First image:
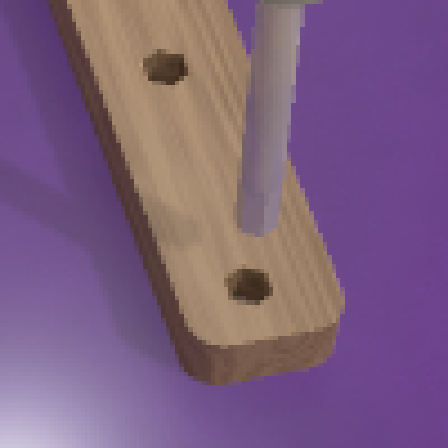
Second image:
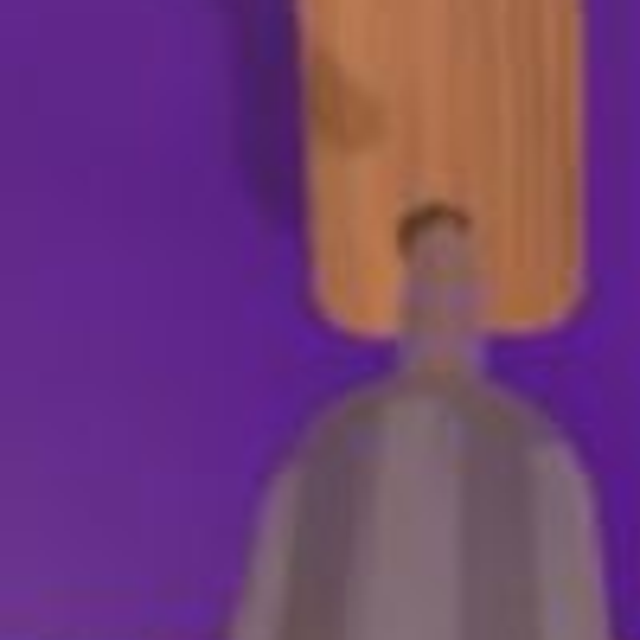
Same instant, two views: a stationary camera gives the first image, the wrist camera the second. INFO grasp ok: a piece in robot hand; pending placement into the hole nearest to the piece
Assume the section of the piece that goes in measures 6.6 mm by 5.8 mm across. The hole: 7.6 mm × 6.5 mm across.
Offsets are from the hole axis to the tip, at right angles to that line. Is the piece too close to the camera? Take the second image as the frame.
Yes.
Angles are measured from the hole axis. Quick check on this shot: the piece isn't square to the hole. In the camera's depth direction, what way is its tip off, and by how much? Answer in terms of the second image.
Away from the camera, 7.4°
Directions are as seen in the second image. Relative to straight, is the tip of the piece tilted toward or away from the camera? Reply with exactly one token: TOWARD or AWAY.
AWAY
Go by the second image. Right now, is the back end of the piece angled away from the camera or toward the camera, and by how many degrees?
Toward the camera, 7.4 degrees
